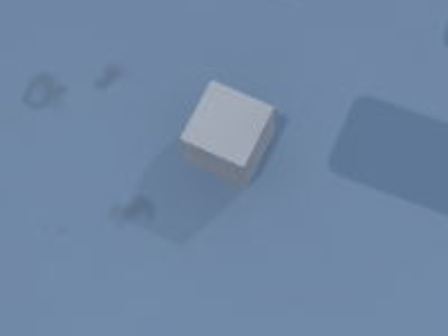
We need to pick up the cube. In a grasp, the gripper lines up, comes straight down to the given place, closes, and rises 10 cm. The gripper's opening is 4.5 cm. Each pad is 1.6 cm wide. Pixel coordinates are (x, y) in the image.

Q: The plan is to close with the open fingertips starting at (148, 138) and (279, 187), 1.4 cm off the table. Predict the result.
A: It's held firmly, and lifts cleanly.
